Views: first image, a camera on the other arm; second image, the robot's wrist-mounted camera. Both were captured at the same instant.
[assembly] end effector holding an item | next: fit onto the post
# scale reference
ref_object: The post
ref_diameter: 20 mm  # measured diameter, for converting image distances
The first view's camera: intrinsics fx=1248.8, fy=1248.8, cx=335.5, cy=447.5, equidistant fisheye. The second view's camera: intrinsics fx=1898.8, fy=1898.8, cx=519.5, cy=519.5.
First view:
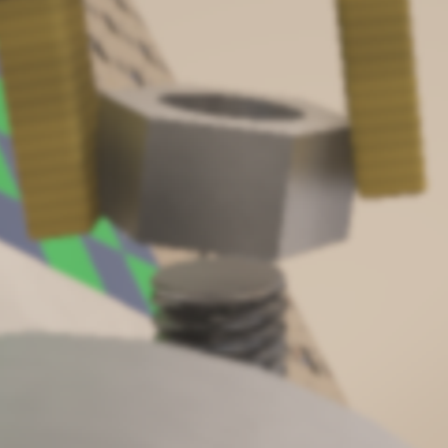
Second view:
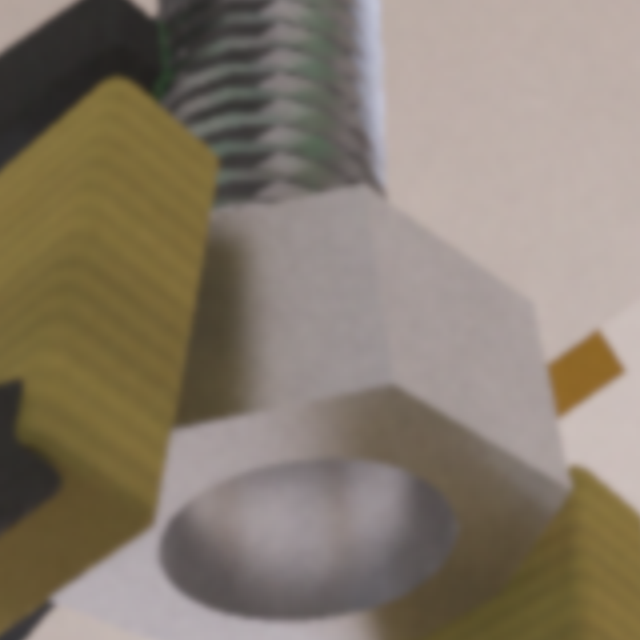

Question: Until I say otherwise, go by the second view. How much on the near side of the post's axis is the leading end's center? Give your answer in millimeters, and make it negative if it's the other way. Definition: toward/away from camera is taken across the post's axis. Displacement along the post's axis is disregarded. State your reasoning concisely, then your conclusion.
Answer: The second view: leading end at (287, 352), post at (263, 309)
The first view: leading end at (217, 224), post at (217, 273)
Let g be the gap along the axis, d the offset away from the second view's camera, and s the offset to the right in the second view
s ≈ 1.9 mm
In the second view it looks 3.1 mm out along the axis: 0.7 g + 0.72 d - 0.01 s = 3.1
In the first view it looks 6.9 mm out along the axis: 0.96 g - 0.21 d + 0.17 s = 6.9
Solving: g = 6.4 mm, d = -1.9 mm
Answer: 1.9
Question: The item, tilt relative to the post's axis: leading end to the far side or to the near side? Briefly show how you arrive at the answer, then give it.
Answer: If it were straight, the item would be seen about 46° from end-on
It's seen about 52° from end-on
Its tail end leans 52 - 46 = 6° to the far side, so its leading end points to the near side
Answer: near side
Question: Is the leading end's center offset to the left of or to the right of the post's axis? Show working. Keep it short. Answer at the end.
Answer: Leading end at (287, 352), post at (263, 309)
Gap along the axis ≈ 6.5 mm
Pushed straight on, it lands at (288, 291)
Its miss has a component of 24.5 px right
Scale that way ≈ 13.23 px/mm
Offset = 24.5 / 13.23 = 1.9 mm
Answer: right
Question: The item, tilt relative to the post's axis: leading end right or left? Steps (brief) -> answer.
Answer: Leading end at (287, 352)
10 mm back along its center line: (300, 462)
If it were straight, that would be at (286, 454)
The difference has a component of 13.7 px right
At about 14.24 px/mm, that's 13.7 / 14.24 = 1.0 mm
Its tail end leans asin(1.0 / 10) = 6° that way, so its leading end points left
Answer: left
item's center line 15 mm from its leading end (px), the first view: (230, 120)
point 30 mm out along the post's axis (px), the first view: (212, 60)
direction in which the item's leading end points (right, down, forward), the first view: [-0.14, 0.90, 0.41]
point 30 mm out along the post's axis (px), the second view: (257, 625)
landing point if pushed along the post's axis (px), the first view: (219, 268)
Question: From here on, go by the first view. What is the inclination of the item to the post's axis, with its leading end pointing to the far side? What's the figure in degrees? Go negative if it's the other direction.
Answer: 1
